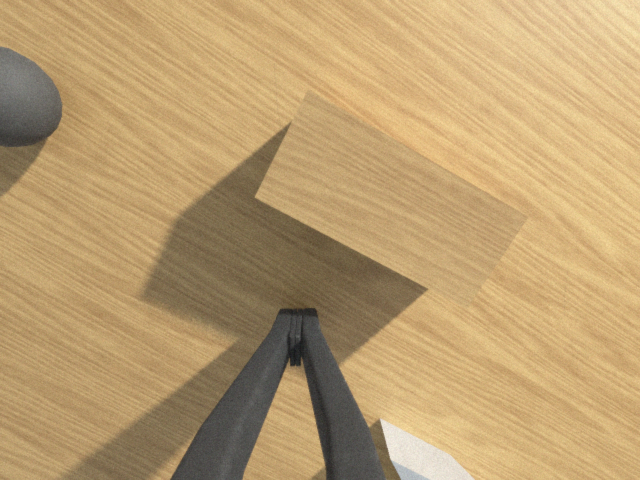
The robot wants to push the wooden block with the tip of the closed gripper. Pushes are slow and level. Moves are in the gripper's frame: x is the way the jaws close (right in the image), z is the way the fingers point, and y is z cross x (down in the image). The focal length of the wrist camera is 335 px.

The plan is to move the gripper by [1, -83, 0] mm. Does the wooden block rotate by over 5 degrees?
Yes

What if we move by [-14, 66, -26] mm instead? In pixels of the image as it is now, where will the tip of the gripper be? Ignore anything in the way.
[269, 469]

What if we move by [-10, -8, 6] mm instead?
[280, 303]
